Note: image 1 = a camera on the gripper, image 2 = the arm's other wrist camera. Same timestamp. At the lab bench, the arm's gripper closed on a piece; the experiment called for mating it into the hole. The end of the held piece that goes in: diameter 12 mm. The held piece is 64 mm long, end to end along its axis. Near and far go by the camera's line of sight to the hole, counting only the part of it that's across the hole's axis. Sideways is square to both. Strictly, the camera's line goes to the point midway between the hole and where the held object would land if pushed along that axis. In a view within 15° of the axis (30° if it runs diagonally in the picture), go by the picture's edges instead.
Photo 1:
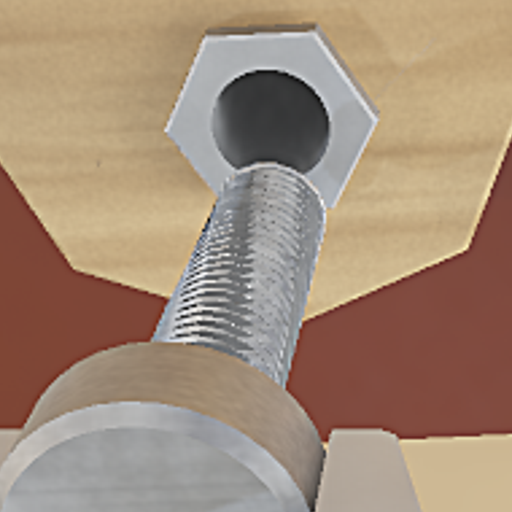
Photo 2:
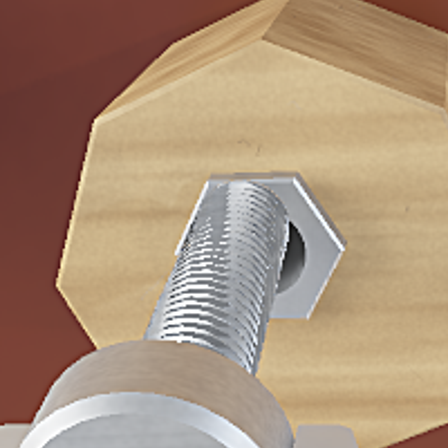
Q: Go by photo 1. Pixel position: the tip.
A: (272, 213)
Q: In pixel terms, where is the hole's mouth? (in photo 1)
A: (270, 127)
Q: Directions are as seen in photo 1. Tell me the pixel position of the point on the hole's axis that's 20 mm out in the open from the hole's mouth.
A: (251, 201)
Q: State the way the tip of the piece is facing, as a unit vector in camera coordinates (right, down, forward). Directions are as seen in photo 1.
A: [0.00, -0.50, 0.87]
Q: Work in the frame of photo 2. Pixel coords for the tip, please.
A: (244, 222)
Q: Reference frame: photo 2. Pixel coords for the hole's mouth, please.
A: (258, 252)
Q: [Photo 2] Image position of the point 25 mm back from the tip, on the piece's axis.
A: (215, 309)
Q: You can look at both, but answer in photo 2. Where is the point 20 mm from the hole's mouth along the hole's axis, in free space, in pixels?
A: (233, 312)
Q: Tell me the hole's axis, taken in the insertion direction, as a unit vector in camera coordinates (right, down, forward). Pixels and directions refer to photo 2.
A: [0.03, -0.49, 0.87]
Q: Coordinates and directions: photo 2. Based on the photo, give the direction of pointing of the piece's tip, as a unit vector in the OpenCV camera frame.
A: [0.00, -0.53, 0.85]
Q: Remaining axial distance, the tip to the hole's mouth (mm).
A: 7 mm
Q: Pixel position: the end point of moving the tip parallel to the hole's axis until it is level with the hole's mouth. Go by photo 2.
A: (253, 203)
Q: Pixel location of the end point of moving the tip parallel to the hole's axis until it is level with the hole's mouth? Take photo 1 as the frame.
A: (278, 186)
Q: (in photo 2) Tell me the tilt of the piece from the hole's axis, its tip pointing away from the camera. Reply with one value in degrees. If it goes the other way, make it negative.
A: -1
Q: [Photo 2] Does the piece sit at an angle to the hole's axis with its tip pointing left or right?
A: Left
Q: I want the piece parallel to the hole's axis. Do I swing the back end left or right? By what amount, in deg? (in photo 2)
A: 3° left
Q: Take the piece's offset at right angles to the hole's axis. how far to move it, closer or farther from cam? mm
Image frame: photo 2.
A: farther, 6 mm
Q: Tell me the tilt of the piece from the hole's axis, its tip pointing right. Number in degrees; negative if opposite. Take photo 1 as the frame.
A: 3
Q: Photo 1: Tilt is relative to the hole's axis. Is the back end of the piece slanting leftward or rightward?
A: It slants leftward.
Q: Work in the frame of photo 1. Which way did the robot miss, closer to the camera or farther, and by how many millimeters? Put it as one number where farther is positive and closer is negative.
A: +6 mm
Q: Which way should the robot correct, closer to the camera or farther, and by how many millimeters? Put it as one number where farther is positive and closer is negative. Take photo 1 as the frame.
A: -6 mm
